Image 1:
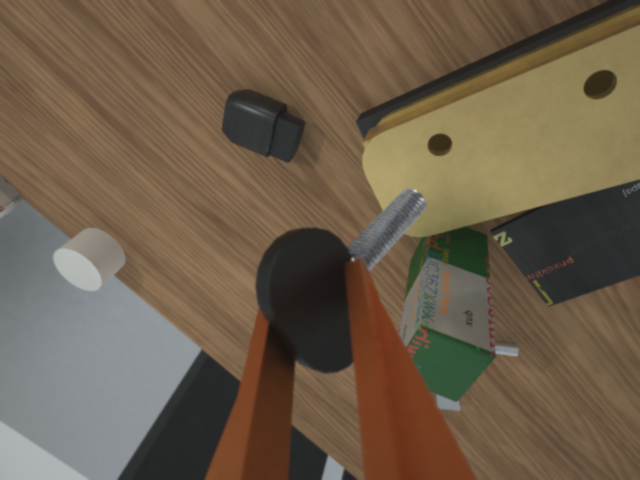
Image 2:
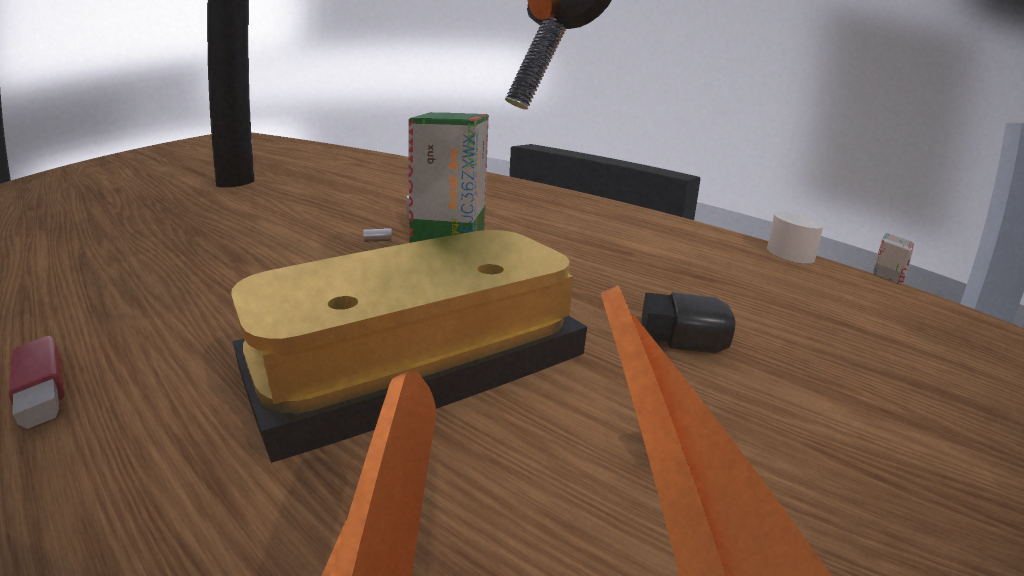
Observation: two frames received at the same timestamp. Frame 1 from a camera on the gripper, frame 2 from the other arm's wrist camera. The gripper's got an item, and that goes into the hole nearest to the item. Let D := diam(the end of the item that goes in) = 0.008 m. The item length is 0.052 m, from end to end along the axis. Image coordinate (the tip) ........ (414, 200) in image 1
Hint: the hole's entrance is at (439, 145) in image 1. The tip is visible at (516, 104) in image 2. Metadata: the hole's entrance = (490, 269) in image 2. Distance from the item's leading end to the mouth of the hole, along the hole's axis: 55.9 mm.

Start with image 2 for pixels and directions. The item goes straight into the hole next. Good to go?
Not yet. Tilt the item's rear end 21.7° left and 14.5° toward the camera, pivoting on its tip. Move the item 6 mm left and 6 mm away from the camera. Then push it straight in.
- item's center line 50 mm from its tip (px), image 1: (291, 331)
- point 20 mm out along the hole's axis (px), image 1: (436, 167)
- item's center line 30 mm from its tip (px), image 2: (556, 20)
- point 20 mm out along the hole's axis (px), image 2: (492, 212)
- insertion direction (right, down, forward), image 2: [-0.05, 0.91, 0.41]
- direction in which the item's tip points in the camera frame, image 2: [-0.41, 0.90, 0.15]
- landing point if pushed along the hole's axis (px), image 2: (507, 276)
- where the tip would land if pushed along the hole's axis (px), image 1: (428, 127)
